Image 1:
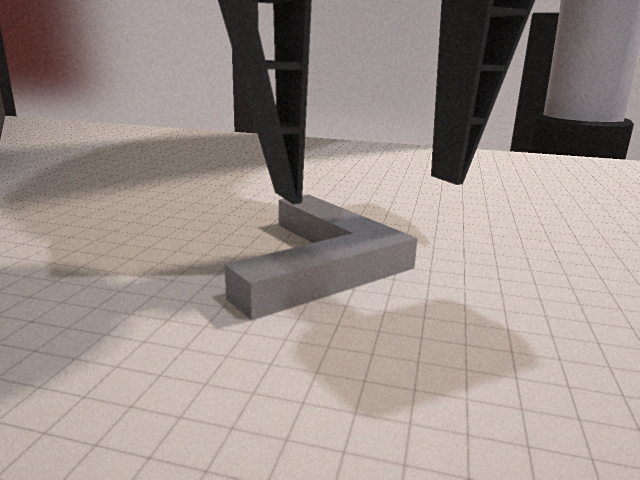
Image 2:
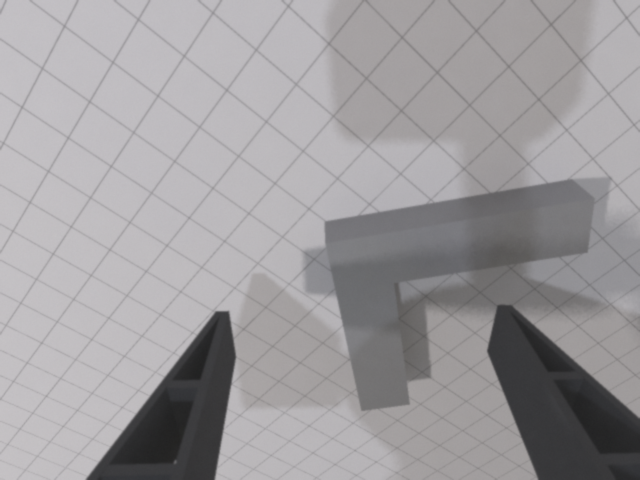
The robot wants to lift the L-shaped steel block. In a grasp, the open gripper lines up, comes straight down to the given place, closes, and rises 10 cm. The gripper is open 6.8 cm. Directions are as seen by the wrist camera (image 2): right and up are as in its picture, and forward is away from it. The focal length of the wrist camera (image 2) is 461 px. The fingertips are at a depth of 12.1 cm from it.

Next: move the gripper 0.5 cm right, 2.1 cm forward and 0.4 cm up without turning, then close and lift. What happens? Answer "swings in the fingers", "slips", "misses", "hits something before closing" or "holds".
holds

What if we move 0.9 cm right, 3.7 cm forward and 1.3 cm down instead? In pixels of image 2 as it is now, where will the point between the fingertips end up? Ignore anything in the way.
(378, 346)
